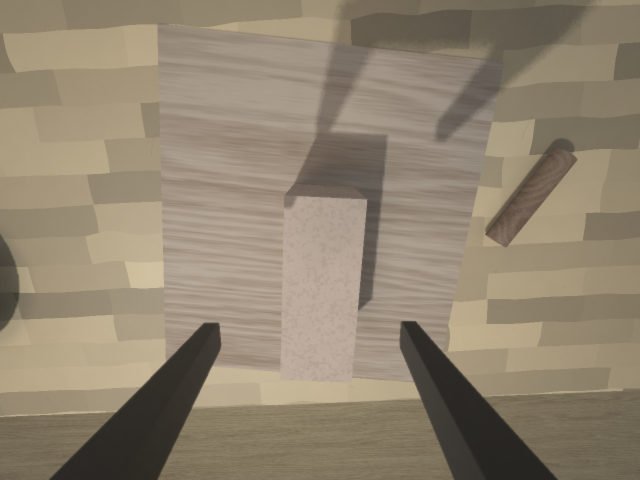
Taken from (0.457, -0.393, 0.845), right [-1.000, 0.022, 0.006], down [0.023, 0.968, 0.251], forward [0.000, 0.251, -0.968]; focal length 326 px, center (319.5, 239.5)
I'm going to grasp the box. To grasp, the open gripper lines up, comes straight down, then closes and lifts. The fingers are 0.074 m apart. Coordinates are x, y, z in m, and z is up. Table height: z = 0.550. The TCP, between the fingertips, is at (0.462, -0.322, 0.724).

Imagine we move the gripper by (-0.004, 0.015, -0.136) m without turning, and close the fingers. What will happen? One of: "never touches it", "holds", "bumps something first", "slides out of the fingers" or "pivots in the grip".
holds
